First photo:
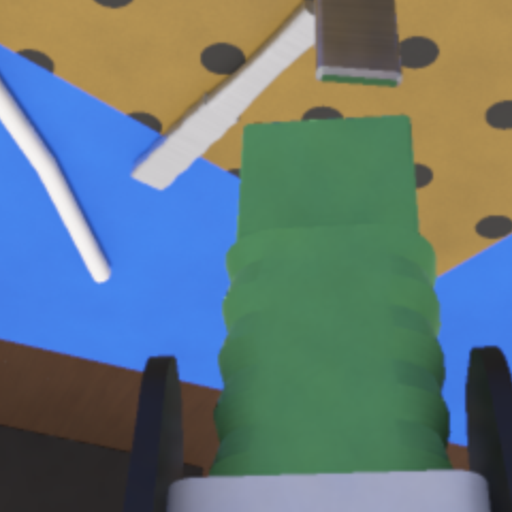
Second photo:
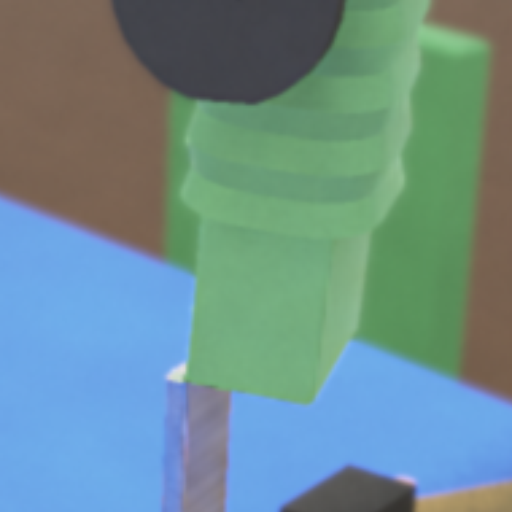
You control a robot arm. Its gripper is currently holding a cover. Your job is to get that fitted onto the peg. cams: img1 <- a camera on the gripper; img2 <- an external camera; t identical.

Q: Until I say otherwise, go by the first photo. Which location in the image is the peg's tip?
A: (359, 80)
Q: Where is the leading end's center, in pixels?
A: (330, 148)
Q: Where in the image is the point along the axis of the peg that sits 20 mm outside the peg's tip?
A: (367, 234)
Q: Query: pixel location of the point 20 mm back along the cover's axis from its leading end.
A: (331, 314)
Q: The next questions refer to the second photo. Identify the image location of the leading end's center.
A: (273, 354)
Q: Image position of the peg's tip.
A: (200, 357)
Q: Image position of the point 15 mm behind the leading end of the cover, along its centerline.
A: (293, 191)
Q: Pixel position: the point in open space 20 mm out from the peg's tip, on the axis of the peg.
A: (209, 140)
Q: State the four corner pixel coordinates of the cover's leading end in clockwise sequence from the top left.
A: (238, 303), (359, 327), (311, 409), (182, 383)
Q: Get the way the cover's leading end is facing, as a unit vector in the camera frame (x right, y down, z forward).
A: [-0.07, 0.86, 0.50]
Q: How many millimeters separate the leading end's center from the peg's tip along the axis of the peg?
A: 3 mm
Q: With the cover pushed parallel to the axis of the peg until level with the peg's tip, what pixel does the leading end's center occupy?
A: (271, 385)
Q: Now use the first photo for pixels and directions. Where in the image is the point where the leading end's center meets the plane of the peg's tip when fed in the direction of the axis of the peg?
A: (329, 128)
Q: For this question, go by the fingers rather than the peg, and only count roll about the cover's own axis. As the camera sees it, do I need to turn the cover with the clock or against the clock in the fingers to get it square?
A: with
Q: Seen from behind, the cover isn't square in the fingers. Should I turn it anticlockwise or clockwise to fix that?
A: clockwise
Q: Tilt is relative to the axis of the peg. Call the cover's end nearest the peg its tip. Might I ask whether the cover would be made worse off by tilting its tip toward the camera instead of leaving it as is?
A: Yes
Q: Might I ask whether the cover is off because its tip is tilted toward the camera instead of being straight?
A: Yes
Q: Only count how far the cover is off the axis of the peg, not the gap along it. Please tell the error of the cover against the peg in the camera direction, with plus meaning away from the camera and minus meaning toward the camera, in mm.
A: +8 mm
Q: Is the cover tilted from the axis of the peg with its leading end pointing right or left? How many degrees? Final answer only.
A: Right, 1 degree
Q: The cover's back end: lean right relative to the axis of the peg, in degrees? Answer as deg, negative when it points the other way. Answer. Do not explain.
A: -1
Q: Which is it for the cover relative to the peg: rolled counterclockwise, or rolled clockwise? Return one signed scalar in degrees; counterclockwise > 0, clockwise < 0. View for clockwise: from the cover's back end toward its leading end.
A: 13
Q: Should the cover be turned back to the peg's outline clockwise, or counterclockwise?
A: clockwise
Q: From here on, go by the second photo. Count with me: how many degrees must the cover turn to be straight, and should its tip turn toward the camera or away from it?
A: 2 degrees, toward the camera.
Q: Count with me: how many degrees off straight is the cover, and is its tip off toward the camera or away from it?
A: 2 degrees, away from the camera.
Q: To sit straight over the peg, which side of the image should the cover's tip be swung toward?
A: Right
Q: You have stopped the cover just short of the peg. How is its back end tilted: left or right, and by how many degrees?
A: Right, 3°
